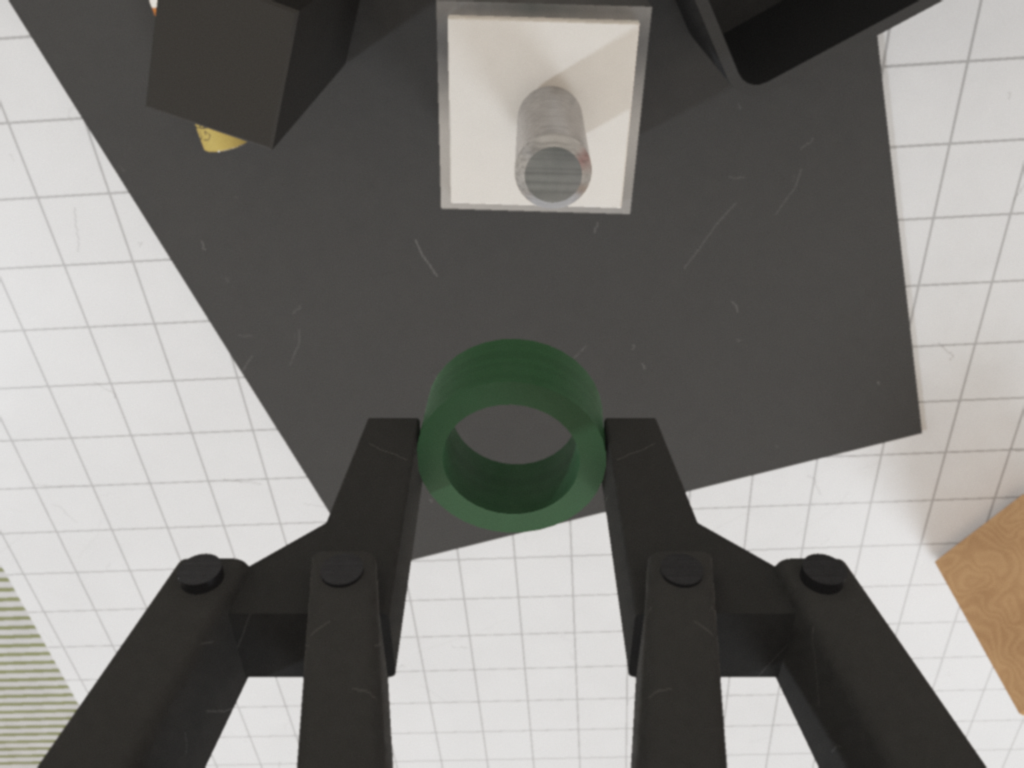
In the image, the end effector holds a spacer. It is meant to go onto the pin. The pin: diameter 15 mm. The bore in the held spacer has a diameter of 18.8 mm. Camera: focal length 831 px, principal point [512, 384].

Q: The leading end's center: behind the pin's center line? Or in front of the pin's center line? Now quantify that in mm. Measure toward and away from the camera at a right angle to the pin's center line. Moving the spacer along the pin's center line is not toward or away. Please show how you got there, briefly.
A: Leading end at [514, 413], pin at [553, 175]
Gap along the axis ≈ 54.6 mm
Pushed straight on, it lands at [519, 259]
Its miss has a component of 83.6 px away from the viewer
Scale that way ≈ 4.8 px/mm
Offset = 83.6 / 4.8 = 17.4 mm
Final answer: 17.4 mm behind
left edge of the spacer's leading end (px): [428, 413]
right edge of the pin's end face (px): [582, 174]
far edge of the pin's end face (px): [553, 202]
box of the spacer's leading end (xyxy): [428, 338, 601, 481]
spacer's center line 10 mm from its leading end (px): [511, 454]
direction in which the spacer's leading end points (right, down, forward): [0.05, -0.54, 0.84]
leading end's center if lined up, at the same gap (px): [561, 309]
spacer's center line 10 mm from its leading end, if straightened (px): [513, 455]
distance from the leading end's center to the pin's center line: 18.7 mm
